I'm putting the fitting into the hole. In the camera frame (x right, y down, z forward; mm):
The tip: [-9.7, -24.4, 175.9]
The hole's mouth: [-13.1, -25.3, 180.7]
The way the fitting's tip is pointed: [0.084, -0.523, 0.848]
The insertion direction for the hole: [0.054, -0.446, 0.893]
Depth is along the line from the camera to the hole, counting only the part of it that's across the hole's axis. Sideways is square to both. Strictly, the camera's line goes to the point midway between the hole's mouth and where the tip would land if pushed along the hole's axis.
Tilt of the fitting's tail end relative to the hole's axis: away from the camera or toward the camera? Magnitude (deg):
away, 5.4°
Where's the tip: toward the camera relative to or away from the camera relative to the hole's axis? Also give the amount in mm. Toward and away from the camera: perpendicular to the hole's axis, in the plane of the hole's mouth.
toward, 2.4 mm
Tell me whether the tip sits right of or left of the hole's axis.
right
